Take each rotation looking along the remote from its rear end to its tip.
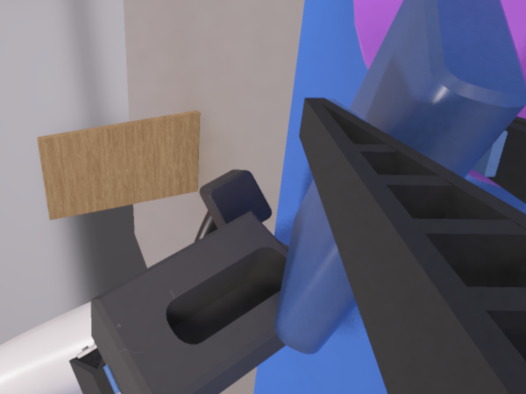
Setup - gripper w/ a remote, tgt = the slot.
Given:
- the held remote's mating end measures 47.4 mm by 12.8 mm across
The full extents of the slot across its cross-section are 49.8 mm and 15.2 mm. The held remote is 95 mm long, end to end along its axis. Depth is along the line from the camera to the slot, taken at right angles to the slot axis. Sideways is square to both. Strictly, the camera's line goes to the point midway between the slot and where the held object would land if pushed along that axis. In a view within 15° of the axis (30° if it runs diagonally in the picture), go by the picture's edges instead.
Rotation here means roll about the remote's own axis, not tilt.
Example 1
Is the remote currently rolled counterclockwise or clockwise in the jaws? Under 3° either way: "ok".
Clockwise
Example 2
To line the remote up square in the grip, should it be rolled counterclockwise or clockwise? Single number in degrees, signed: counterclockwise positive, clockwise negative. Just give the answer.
24.7
